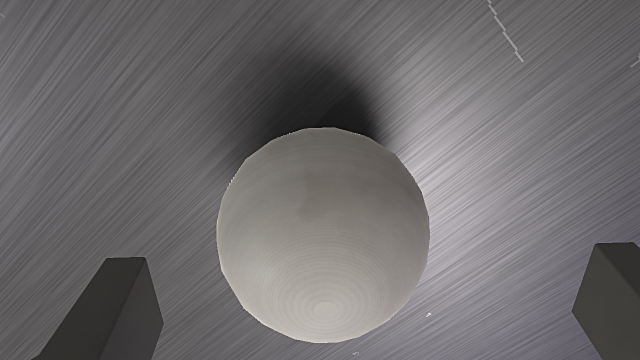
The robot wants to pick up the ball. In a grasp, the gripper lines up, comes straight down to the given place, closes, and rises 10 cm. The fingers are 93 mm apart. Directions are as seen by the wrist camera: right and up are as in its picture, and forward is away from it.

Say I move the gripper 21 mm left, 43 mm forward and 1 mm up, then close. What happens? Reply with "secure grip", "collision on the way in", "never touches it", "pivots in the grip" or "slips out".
secure grip
